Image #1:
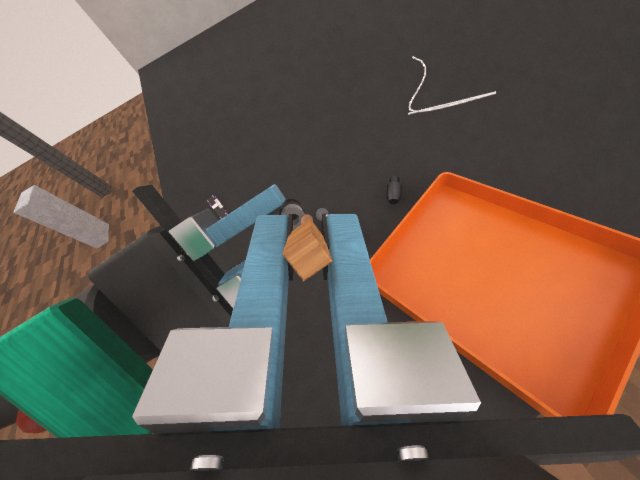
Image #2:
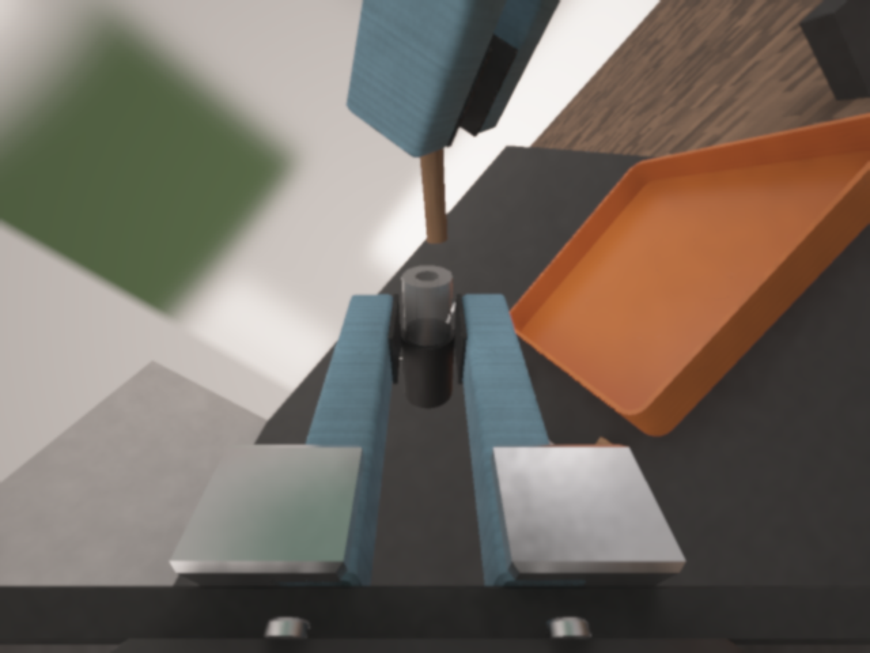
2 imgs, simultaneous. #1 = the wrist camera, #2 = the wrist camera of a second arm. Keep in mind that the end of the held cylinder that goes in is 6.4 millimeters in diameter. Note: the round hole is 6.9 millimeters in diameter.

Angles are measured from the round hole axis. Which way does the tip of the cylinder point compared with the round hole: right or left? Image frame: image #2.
Right

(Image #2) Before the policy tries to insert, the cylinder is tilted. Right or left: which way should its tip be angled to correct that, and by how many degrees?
Left, 4 degrees

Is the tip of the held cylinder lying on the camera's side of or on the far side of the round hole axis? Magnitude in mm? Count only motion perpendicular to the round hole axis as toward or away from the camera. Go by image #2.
Far side, 6.6 mm

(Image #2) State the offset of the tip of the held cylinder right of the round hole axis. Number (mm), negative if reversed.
+2.9

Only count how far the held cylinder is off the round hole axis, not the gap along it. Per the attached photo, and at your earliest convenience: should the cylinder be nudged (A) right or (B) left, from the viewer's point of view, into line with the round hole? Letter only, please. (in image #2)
B

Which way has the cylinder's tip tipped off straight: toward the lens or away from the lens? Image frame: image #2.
Away from the lens, by 4°.

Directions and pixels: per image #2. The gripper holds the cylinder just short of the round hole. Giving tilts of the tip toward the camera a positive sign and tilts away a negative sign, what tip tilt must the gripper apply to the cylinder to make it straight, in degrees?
+4°
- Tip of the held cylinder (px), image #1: (307, 220)
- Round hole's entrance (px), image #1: (293, 219)
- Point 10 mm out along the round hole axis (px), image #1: (294, 222)
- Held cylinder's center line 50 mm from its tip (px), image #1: (307, 240)
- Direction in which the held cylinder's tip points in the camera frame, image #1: [-0.03, -0.18, 0.98]
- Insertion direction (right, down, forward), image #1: [-0.13, -0.19, 0.97]
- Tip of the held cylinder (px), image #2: (436, 239)
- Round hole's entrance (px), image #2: (427, 275)
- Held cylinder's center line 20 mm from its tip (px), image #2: (432, 166)
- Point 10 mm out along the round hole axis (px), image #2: (426, 243)
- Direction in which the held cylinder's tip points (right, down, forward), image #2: [0.07, 0.81, 0.58]
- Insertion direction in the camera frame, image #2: [0.01, 0.85, 0.52]
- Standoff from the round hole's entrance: 8.8 mm
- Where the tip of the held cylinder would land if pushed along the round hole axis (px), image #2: (436, 266)
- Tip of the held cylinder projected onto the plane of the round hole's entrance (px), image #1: (305, 217)
